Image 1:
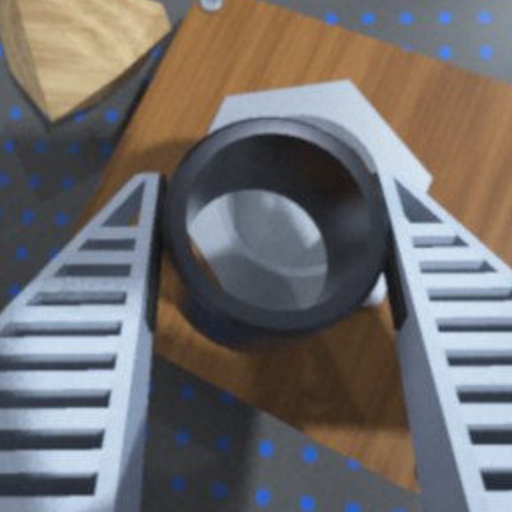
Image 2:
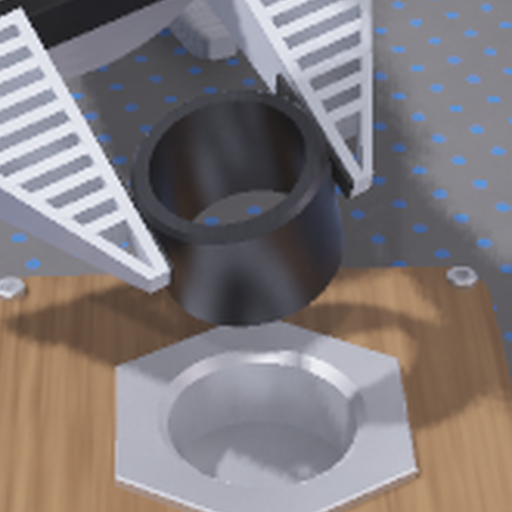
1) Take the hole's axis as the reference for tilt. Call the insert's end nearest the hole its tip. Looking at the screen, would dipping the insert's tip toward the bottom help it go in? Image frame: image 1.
No
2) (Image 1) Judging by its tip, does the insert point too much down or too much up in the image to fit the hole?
down
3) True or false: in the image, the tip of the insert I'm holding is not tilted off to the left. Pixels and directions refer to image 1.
False
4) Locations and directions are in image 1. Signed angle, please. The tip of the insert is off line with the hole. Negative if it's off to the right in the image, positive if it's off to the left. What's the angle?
16°
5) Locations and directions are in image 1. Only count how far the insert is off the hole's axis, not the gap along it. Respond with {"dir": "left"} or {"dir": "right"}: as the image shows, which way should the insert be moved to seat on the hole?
{"dir": "right"}
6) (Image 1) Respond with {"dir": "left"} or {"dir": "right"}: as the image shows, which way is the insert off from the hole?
{"dir": "left"}
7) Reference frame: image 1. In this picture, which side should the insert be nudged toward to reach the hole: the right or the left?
It should be nudged toward the right.
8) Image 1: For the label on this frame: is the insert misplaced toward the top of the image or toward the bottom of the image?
Bottom
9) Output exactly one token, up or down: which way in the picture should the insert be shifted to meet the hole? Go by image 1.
up
